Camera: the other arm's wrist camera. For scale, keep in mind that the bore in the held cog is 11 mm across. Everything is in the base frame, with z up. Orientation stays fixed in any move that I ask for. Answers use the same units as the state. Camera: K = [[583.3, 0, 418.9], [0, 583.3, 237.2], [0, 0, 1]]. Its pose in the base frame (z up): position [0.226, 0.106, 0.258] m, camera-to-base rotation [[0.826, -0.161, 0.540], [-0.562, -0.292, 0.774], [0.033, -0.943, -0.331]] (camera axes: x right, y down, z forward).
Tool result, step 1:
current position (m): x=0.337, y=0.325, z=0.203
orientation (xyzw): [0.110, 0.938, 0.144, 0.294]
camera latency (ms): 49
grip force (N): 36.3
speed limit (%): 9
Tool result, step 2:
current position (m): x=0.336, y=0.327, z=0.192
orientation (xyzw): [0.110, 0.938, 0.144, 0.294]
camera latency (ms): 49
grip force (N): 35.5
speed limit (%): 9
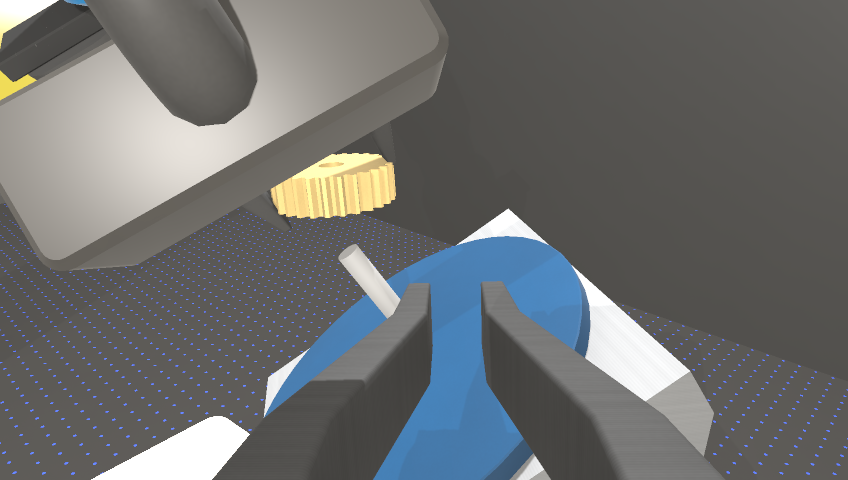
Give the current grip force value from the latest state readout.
35.5 N

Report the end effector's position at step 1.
x=0.337, y=0.325, z=0.203
